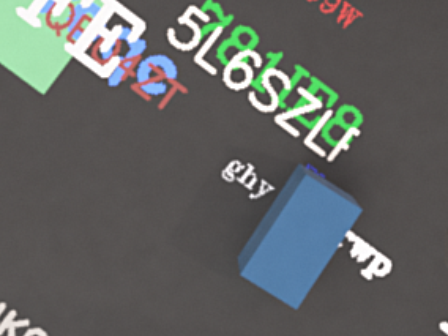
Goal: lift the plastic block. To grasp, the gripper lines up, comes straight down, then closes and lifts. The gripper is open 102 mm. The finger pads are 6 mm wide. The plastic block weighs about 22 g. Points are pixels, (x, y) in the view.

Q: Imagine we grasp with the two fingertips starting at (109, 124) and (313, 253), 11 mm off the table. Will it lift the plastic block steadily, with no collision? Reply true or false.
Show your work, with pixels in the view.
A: Way in: a finger hits the plastic block at (320, 273).
Answer: false
